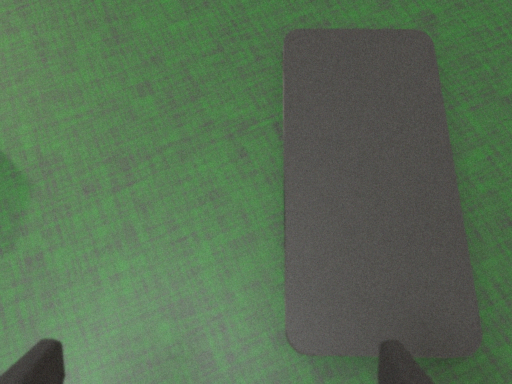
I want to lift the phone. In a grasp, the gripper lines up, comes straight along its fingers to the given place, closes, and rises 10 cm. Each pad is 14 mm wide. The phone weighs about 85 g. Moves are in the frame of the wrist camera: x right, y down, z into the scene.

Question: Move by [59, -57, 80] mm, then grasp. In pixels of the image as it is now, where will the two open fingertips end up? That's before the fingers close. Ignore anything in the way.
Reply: [274, 164] and [463, 164]

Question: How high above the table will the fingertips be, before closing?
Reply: 10 mm

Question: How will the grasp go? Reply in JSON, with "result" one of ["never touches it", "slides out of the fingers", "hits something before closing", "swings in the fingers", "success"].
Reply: {"result": "success"}

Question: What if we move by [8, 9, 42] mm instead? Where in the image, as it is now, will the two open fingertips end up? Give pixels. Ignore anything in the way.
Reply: [136, 341] and [369, 342]

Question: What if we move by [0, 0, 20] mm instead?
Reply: [90, 336] and [361, 337]

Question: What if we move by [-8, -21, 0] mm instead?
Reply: [33, 281] and [348, 282]

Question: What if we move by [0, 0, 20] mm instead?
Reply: [91, 335] and [360, 336]
